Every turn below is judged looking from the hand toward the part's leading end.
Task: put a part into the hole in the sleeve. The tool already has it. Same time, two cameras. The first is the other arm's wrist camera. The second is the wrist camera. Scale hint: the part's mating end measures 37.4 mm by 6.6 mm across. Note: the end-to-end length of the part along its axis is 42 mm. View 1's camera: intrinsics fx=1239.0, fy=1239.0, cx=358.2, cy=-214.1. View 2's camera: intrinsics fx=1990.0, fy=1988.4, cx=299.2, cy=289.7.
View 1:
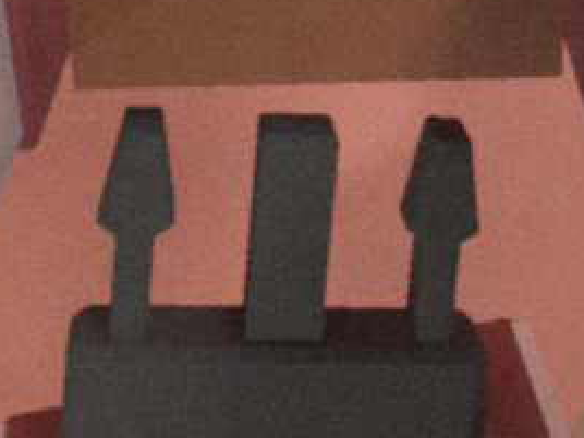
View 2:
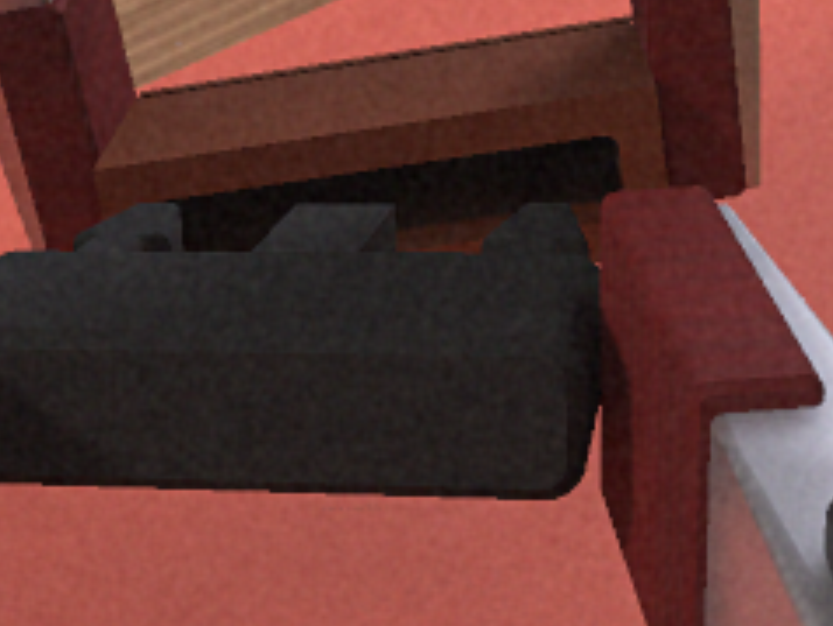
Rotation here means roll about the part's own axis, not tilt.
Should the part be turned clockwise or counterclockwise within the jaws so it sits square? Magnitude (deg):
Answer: counterclockwise, 1°
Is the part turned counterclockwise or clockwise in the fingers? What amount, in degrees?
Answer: clockwise, 1°
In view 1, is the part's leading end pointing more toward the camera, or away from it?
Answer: toward
